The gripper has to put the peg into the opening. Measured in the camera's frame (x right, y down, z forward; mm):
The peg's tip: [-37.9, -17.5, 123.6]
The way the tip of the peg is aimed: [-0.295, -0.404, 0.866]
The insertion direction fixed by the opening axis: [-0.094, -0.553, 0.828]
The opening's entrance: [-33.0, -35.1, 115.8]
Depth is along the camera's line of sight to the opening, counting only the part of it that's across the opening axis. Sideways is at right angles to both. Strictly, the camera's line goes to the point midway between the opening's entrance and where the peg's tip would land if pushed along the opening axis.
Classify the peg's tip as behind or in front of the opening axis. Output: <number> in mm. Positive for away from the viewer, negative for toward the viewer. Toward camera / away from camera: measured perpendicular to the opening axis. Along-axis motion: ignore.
+19.1
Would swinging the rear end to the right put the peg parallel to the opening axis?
No
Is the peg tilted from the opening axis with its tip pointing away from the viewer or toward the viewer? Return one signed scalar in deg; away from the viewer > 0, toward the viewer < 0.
+13
